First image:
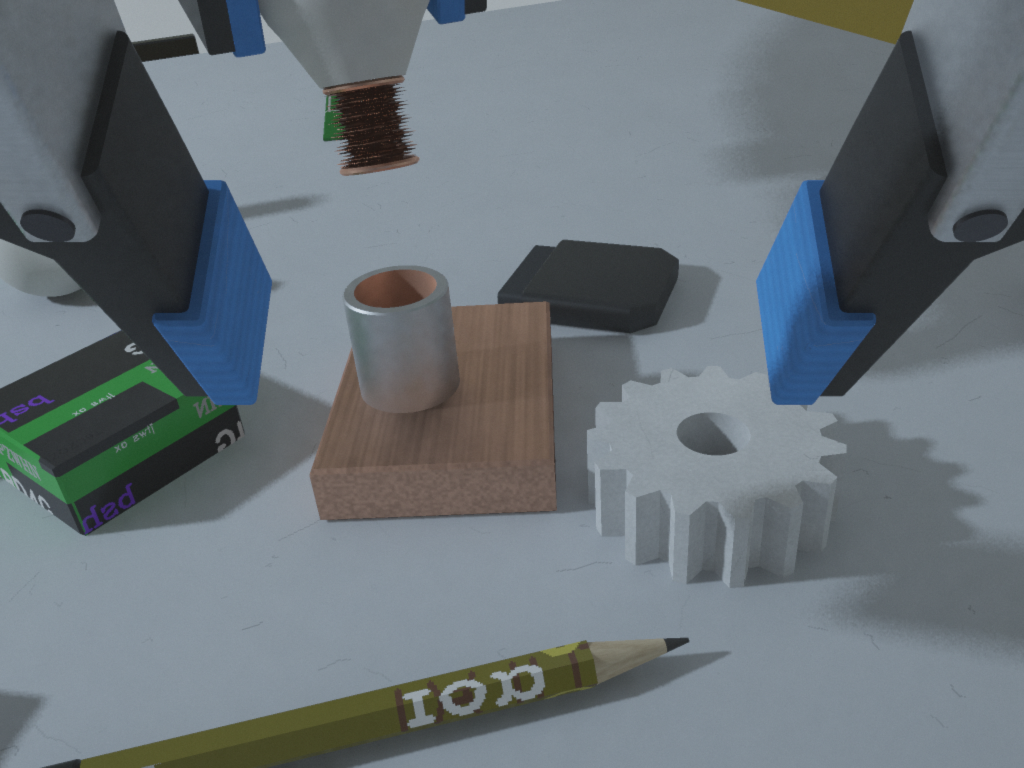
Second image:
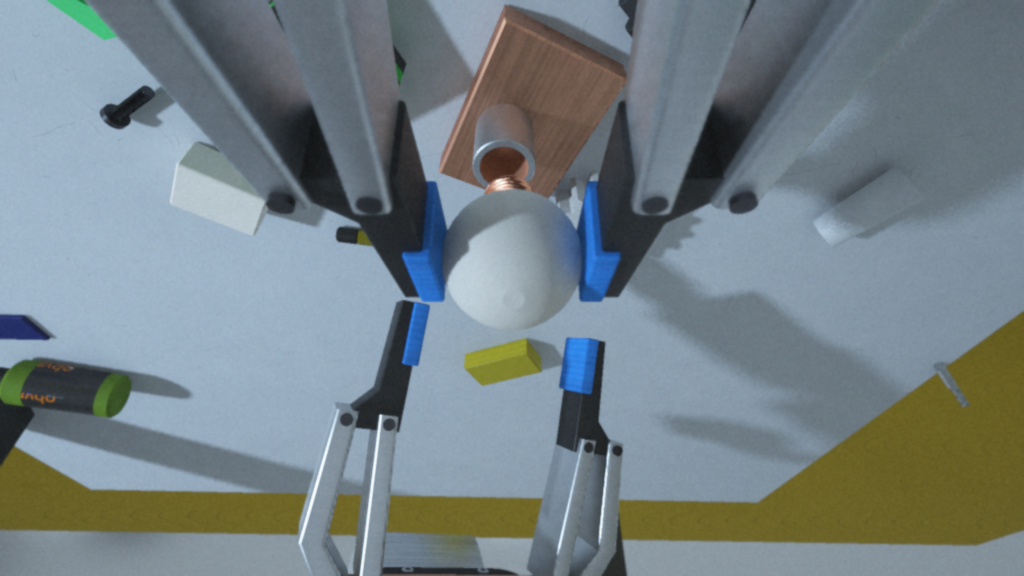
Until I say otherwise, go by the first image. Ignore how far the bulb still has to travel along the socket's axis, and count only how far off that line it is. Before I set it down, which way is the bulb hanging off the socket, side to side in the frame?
Right
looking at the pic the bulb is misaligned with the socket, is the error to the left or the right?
to the right
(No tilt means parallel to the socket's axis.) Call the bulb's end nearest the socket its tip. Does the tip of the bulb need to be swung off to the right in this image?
No.
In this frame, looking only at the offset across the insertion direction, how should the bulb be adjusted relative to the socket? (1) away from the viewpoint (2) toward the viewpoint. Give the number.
2
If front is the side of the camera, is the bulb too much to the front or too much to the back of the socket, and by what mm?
Too much to the back, 5.7 mm.
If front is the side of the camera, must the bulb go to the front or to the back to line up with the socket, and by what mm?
To the front, 5.7 mm.
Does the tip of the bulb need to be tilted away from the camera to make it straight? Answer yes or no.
yes
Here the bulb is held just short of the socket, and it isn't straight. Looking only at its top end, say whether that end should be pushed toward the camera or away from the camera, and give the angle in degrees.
Toward the camera, 15.1°
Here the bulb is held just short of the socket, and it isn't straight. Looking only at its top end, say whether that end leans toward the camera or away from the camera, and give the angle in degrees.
Away from the camera, 15.1°
